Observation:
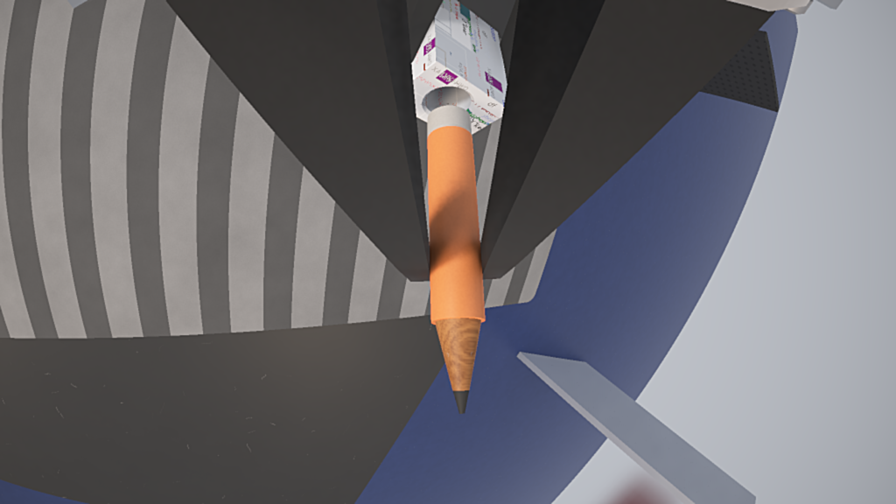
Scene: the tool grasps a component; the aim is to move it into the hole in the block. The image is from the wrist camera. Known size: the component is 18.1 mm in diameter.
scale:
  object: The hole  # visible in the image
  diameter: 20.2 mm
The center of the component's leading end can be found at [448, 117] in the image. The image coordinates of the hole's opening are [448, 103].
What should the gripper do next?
It's lined up and straight, so slide it straight in.
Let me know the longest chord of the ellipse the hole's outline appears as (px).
47 px
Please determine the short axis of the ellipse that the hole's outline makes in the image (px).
30 px
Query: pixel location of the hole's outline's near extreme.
[447, 88]
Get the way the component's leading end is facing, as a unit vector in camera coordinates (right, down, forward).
[-0.04, -0.94, 0.33]
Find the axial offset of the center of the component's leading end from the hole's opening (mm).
8.1 mm
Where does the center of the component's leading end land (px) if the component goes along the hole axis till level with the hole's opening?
[448, 103]
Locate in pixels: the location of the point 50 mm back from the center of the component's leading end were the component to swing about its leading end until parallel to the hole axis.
[453, 226]
